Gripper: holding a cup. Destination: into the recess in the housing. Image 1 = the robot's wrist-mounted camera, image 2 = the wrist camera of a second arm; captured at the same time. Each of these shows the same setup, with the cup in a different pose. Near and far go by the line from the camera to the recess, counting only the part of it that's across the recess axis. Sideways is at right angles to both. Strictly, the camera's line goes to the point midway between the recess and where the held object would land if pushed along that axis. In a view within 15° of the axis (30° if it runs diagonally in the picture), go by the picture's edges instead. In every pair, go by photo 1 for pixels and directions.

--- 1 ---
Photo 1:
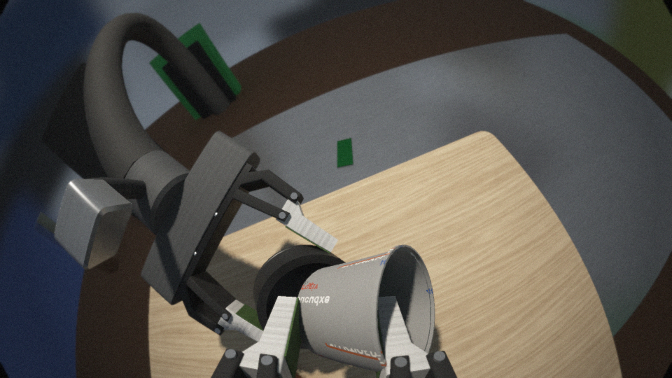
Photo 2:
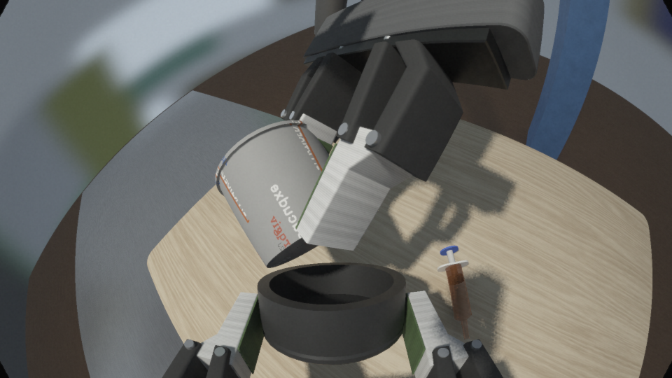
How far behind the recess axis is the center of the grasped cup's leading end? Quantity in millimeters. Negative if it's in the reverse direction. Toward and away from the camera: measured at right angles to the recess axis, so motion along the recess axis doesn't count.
-2.5
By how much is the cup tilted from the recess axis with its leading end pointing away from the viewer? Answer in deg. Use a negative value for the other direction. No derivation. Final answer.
+3.9
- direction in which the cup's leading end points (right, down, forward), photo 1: [-0.75, 0.31, 0.59]

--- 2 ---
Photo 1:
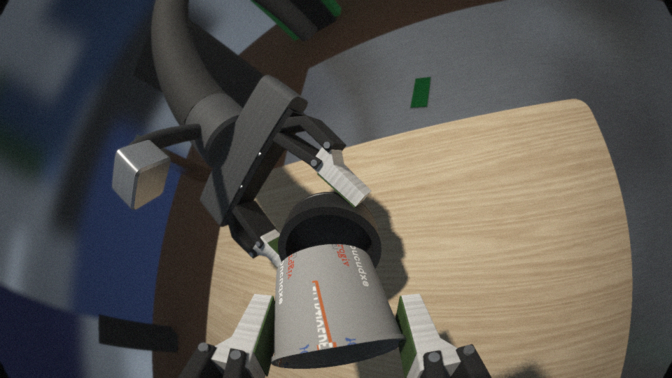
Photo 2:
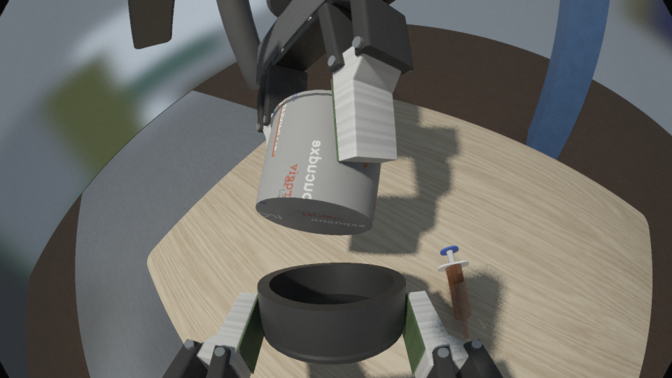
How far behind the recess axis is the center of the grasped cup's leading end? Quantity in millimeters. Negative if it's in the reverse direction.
-9.3
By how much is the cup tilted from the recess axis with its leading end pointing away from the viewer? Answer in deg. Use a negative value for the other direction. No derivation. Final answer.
-17.9
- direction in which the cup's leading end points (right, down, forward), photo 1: [-0.17, -0.64, 0.75]

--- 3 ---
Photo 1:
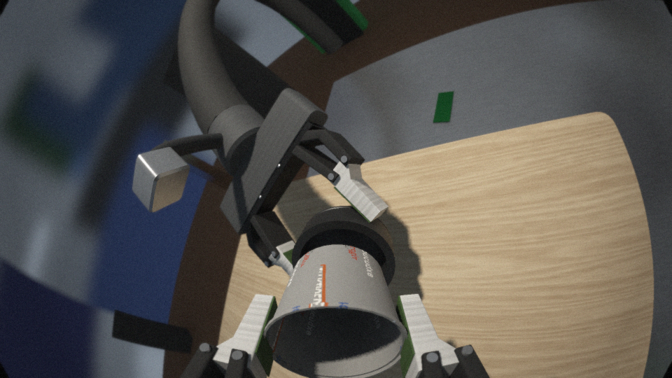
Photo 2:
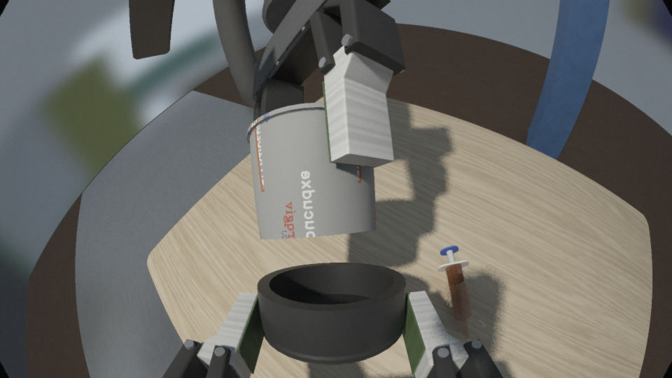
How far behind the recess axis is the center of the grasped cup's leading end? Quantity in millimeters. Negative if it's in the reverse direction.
-6.4
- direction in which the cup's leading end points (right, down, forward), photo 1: [0.03, -0.32, 0.95]

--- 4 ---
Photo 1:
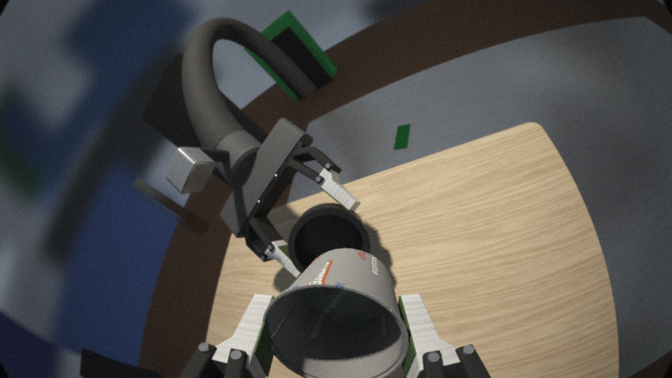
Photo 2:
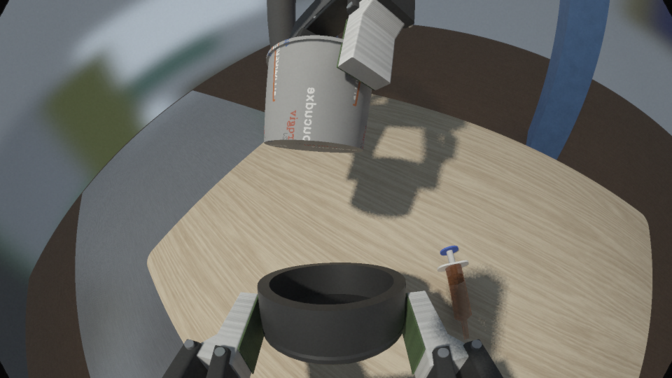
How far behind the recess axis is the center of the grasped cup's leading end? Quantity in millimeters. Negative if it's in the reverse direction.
0.0
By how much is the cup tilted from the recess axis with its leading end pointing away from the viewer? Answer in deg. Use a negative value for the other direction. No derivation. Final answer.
-0.6
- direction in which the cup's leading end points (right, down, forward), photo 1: [0.18, -0.13, 0.98]

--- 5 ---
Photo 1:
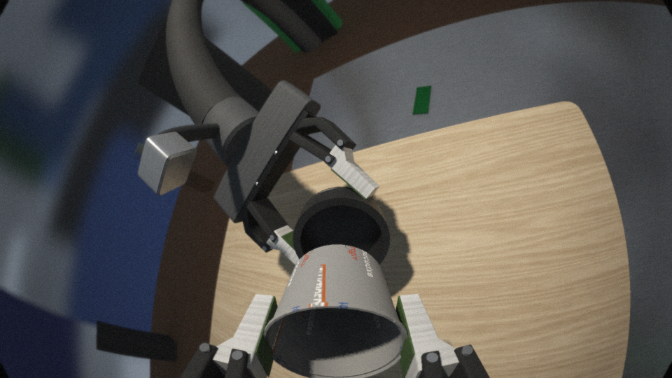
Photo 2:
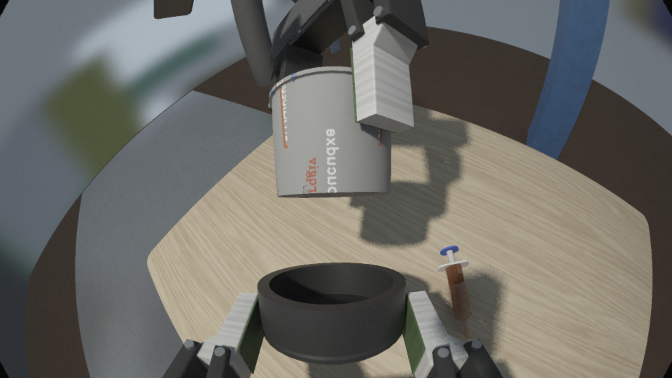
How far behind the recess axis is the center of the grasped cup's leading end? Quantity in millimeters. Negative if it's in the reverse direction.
+1.9
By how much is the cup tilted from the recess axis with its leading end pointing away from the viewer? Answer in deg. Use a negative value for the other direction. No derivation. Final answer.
0.0
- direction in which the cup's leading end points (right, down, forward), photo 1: [0.03, -0.32, 0.95]
